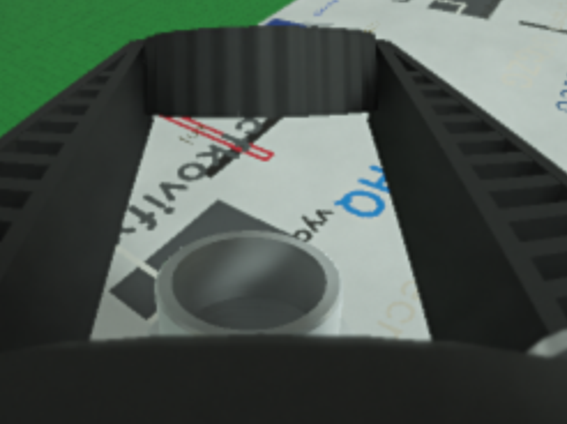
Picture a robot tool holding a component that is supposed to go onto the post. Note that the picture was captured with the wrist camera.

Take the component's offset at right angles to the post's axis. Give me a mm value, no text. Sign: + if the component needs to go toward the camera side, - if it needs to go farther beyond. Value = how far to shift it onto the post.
9.4
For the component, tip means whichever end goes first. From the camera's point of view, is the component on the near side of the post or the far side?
The far side.
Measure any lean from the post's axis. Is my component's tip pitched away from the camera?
No.
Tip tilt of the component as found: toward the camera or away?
As found, the tip is tilted 18° toward the camera.
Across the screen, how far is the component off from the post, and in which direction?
2.4 mm to the right
